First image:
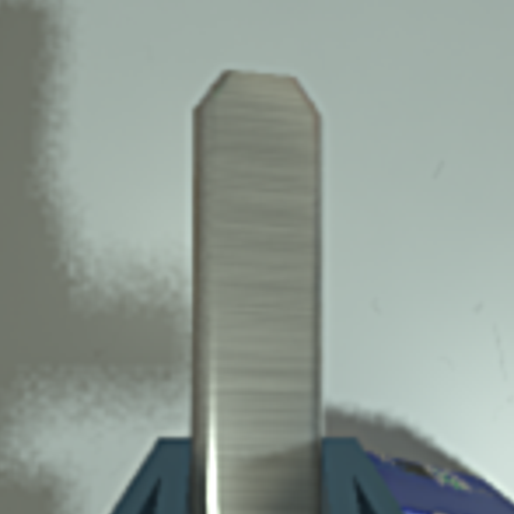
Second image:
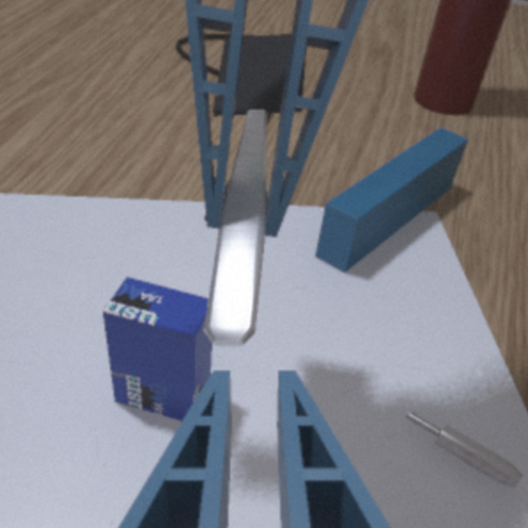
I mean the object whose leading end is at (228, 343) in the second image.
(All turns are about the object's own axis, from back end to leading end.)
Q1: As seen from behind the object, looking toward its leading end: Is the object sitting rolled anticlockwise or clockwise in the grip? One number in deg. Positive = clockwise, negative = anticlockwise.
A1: 14
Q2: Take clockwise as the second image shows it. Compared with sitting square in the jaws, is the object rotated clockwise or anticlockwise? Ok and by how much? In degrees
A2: Anticlockwise, 14 degrees
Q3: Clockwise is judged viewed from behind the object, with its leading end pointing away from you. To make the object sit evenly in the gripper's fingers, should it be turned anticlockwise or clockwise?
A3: Anticlockwise
